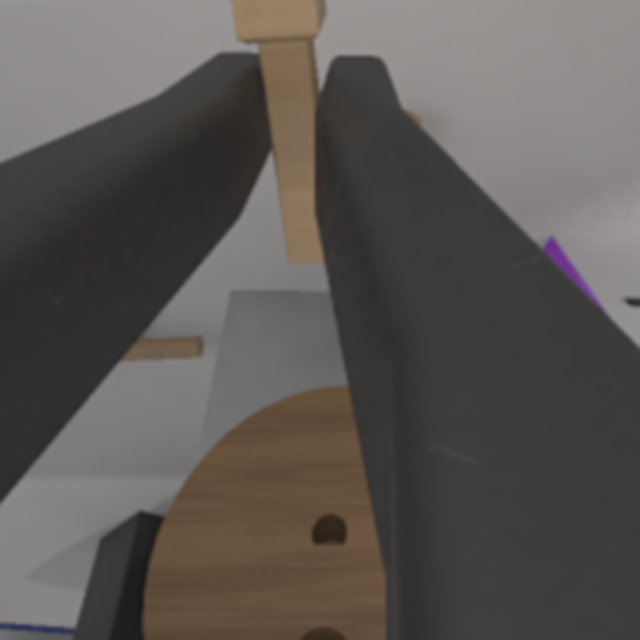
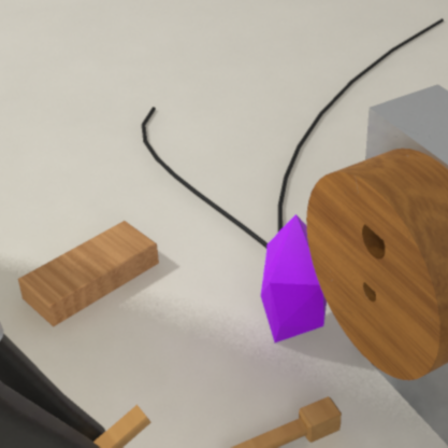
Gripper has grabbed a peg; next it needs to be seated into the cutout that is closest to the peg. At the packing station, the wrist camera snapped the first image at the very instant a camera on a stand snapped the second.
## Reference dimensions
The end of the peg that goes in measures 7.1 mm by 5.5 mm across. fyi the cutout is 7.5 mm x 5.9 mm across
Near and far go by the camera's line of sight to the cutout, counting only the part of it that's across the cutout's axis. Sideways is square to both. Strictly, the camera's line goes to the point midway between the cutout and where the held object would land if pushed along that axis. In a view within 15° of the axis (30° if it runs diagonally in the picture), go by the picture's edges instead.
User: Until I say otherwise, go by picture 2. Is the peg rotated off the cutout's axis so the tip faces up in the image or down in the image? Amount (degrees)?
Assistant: Up, 16°
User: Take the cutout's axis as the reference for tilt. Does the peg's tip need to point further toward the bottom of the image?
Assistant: Yes
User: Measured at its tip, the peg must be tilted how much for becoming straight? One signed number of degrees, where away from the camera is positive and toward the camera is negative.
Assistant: +12°
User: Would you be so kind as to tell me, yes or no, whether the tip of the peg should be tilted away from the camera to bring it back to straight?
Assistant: Yes
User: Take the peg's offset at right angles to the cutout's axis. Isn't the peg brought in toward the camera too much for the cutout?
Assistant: No
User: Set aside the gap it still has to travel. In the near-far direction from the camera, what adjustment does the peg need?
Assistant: Move it nearer the camera.
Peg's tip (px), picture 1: (312, 255)
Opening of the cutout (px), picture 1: (329, 532)
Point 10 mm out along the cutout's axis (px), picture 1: (328, 513)
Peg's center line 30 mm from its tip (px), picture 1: (287, 54)
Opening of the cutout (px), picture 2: (369, 291)
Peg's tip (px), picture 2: (144, 413)
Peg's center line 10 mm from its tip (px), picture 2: (117, 436)
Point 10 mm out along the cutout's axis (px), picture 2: (345, 302)
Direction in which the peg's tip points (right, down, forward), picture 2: [0.74, -0.60, 0.31]
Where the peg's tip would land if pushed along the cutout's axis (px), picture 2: (369, 306)
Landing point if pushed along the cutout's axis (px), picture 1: (328, 498)
